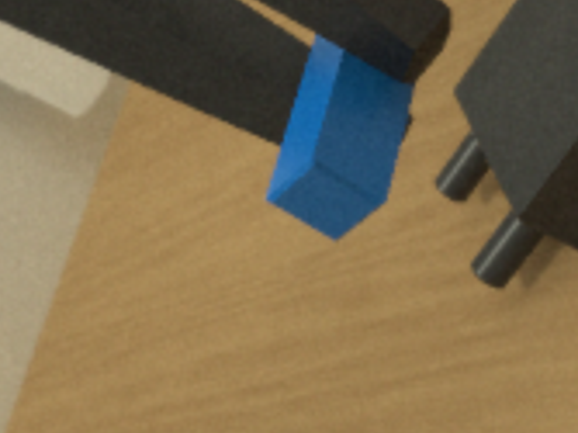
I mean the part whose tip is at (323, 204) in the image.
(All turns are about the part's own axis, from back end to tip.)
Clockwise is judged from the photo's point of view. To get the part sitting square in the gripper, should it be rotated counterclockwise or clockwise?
Counterclockwise
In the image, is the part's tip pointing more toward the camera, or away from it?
Toward
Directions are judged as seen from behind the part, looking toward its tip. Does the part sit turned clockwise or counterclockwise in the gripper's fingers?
Counterclockwise
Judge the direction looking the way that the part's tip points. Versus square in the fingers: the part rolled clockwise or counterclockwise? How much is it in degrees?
Counterclockwise, 20.1°
